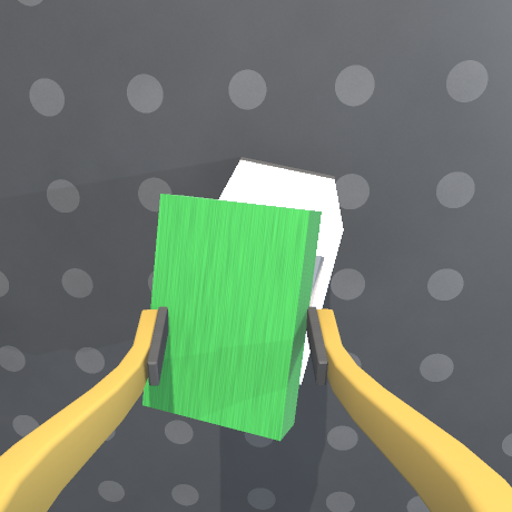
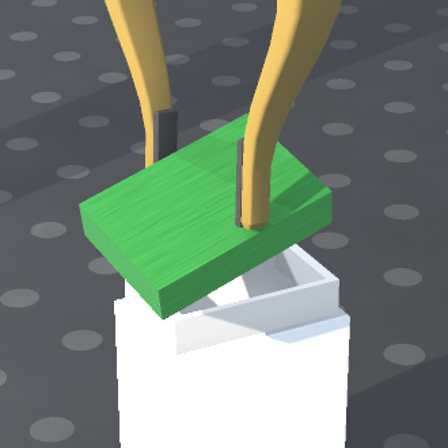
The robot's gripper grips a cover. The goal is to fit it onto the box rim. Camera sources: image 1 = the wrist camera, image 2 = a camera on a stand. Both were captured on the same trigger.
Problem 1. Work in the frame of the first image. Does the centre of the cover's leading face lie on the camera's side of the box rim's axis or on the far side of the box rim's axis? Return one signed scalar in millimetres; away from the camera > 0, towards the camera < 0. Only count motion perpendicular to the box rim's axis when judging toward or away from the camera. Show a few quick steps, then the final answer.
The first image: leading end at [237, 308], box rim at [258, 314]
The second image: leading end at [208, 229], box rim at [231, 274]
Let g be the gap along the axis, d the offset away from the first image's camera, and s the offset to the right in the first image
s ≈ -6.6 mm
In the first image it looks -0.8 mm out along the axis: 0.44 g + 0.9 d + 0.03 s = -0.8
In the second image it looks 13.2 mm out along the axis: 0.88 g + 0.21 d + 0.42 s = 13.2
Solving: g = 20.7 mm, d = -10.8 mm
=> -10.8
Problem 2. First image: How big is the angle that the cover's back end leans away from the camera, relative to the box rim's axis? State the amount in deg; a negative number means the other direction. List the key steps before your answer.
Leading end at [237, 308]
10 mm back along its center line: [224, 313]
If it were straight, that would be at [233, 323]
The difference has a component of 7.0 px towards the camera
At about 3.27 px/mm, that's 7.0 / 3.27 = 2.1 mm
Its back end leans asin(2.1 / 10) = 12° that way, so its leading end points away from the camera
=> -12
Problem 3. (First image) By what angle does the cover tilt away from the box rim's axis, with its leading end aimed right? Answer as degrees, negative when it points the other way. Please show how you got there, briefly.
Leading end at [237, 308]
10 mm back along its center line: [224, 313]
If it were straight, that would be at [233, 323]
The difference has a component of 11.0 px left
At about 3.67 px/mm, that's 11.0 / 3.67 = 3.0 mm
Its back end leans asin(3.0 / 10) = 17° that way, so its leading end points right
=> 17
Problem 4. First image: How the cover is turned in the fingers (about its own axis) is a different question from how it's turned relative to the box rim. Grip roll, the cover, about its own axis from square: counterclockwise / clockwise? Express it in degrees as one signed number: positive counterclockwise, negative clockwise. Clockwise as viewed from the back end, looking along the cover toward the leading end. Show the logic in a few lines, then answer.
Across its leading end, its midline runs from [226, 407] to [249, 203]
Square in the fingers, that would run from [238, 409] to [237, 202]
So it's rolled about 7° clockwise
=> -7
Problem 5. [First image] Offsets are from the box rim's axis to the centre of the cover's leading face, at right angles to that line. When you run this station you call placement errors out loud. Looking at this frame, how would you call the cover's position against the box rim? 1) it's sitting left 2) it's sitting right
1
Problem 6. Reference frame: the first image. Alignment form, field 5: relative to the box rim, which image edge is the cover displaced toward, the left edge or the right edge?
Left edge
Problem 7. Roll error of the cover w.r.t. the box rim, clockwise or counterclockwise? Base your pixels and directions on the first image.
counterclockwise
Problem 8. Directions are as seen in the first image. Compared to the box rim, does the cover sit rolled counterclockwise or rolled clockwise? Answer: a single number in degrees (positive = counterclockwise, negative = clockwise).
8
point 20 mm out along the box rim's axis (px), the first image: [253, 344]
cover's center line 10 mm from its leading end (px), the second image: [205, 206]
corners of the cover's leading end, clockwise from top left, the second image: [84, 235], [249, 145], [332, 223], [162, 321]
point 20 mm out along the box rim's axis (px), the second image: [230, 215]
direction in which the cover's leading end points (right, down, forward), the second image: [0.07, 0.65, 0.76]
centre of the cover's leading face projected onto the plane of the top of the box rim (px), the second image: [208, 291]
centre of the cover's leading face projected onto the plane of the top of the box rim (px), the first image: [245, 280]
